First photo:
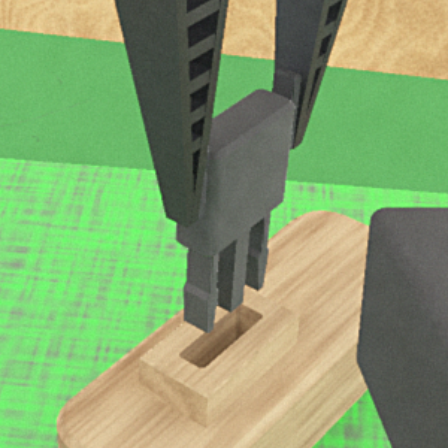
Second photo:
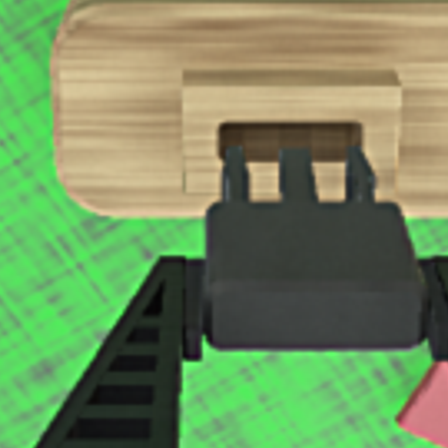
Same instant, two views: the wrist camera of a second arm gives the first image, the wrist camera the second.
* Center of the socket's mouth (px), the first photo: [221, 335]
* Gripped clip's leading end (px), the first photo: [224, 303]
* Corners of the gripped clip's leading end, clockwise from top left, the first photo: [183, 320], [239, 274], [264, 286], [207, 333]
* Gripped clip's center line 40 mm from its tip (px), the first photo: [237, 131]
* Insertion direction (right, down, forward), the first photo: [0.00, 0.76, 0.65]
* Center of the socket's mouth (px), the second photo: [290, 142]
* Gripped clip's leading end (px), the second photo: [293, 165]
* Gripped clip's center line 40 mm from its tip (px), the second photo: [314, 309]
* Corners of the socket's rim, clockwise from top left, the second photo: [218, 121], [364, 121], [362, 162], [218, 162]
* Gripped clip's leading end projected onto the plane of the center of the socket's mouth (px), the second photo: [290, 142]
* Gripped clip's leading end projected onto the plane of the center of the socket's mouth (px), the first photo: [221, 335]
